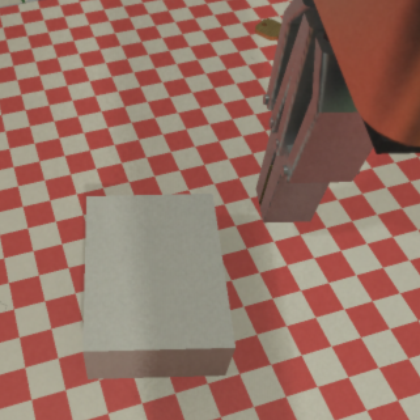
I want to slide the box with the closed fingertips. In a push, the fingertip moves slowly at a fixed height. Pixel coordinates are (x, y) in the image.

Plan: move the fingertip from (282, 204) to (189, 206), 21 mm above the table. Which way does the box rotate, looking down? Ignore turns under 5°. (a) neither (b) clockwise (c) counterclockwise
c

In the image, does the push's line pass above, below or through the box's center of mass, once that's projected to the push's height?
Above it

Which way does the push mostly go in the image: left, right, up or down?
left
